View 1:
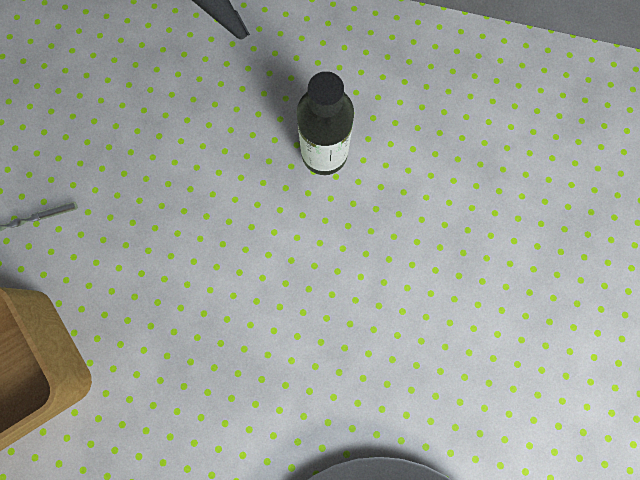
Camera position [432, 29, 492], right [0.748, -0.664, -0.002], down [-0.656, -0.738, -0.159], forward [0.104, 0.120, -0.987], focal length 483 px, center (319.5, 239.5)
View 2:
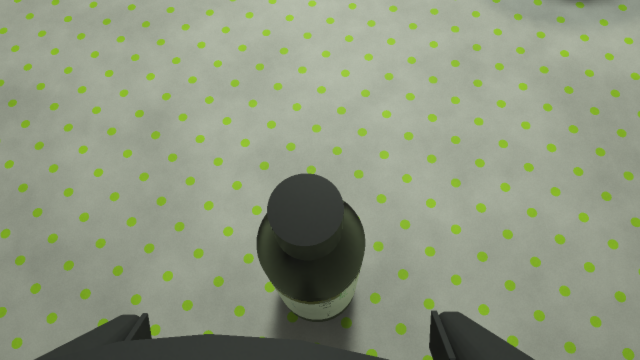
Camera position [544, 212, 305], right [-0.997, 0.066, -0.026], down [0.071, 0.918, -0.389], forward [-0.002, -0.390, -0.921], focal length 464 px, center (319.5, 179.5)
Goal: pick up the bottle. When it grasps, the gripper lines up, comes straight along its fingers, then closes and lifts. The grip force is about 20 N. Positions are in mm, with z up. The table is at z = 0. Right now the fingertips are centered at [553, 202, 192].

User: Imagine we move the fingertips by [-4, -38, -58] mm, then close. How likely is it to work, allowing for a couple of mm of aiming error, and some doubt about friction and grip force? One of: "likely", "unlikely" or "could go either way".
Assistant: likely
